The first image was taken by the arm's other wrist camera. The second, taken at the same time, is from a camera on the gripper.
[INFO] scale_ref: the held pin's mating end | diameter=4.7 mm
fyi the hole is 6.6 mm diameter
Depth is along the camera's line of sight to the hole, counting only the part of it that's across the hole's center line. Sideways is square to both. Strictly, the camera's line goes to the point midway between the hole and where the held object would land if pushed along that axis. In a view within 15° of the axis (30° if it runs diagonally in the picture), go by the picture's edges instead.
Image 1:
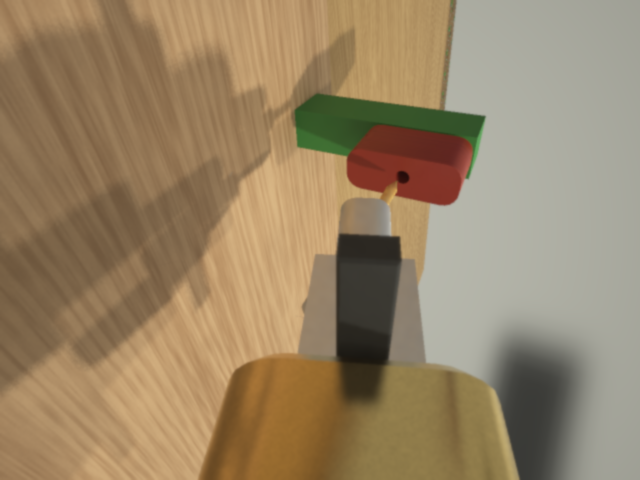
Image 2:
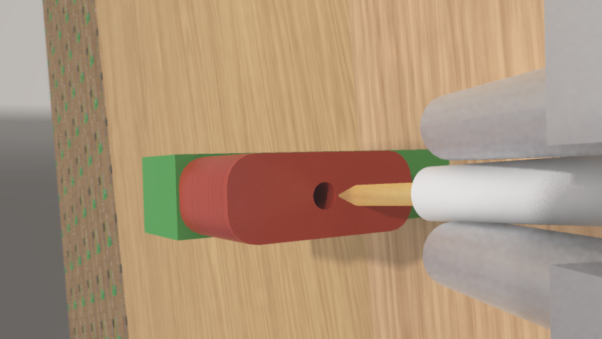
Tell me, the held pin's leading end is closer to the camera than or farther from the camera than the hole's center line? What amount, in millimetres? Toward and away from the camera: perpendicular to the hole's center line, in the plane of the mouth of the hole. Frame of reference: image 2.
farther, 1 mm
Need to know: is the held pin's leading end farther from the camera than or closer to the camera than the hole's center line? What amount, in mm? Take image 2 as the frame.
farther, 1 mm
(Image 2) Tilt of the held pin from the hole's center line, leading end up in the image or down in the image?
down
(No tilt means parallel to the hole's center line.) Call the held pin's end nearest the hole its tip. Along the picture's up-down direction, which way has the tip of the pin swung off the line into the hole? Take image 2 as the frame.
Downward
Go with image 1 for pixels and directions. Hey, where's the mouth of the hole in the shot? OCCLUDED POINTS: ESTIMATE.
(402, 177)
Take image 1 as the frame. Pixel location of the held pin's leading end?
(396, 181)
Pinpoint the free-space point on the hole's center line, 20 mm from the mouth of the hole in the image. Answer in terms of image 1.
(388, 199)
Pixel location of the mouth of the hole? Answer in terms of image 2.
(324, 195)
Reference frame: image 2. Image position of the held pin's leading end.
(339, 195)
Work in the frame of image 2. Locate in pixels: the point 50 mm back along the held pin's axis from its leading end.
(510, 192)
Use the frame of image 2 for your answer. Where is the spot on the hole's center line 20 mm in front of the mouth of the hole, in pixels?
(376, 198)
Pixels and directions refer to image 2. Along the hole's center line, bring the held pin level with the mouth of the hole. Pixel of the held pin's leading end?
(329, 195)
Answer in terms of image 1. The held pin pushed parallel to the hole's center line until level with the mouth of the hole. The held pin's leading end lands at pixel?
(399, 176)
